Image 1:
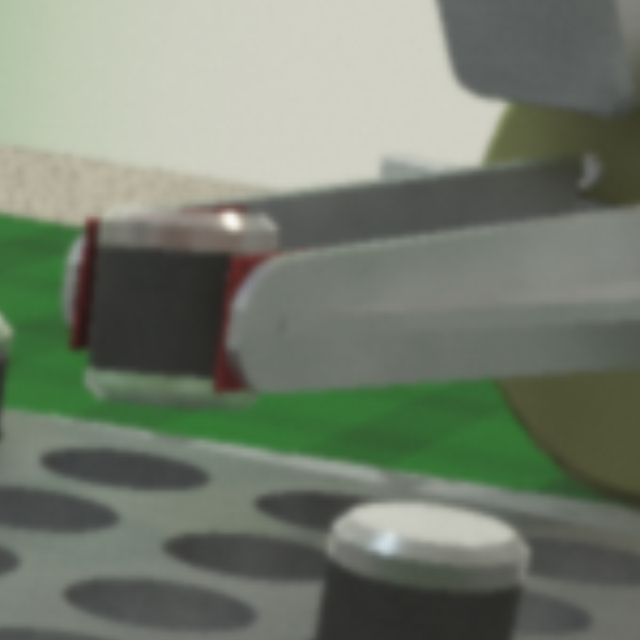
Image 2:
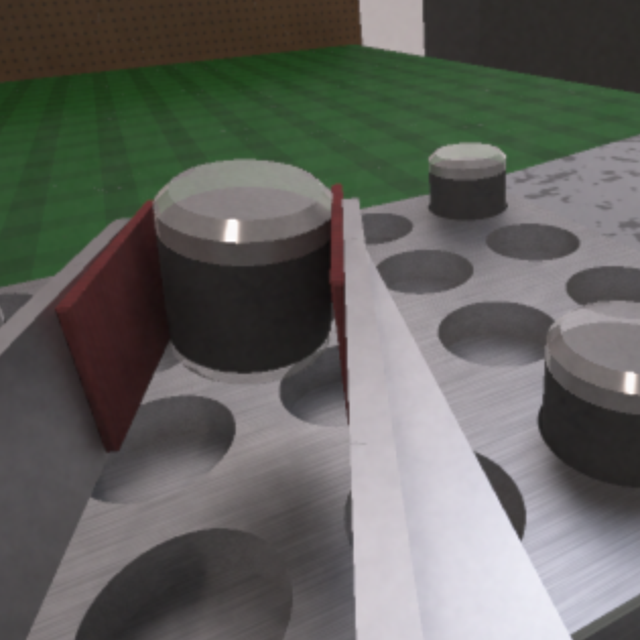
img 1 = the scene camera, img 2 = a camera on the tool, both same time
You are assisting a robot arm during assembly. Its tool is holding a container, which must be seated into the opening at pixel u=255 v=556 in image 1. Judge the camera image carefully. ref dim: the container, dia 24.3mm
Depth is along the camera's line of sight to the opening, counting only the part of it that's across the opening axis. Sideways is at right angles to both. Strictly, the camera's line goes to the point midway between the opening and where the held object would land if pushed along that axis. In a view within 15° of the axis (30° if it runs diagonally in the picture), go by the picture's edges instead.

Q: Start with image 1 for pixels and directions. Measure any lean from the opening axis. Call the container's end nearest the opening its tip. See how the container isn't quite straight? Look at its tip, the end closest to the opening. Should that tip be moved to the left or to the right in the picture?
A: Left

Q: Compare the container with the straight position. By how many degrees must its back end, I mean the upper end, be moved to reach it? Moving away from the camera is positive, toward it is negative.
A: -9.4°

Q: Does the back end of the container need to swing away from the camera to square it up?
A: No

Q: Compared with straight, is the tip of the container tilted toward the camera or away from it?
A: The tip is tilted 9.4° toward the camera.

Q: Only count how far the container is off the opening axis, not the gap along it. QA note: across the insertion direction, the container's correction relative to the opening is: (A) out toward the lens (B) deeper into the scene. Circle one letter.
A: A

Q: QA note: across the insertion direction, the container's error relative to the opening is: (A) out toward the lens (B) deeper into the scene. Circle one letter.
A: B

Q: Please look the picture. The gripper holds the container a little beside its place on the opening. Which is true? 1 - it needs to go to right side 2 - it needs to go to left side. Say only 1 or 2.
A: 1

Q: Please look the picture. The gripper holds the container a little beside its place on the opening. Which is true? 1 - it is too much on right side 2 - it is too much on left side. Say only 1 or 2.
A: 2
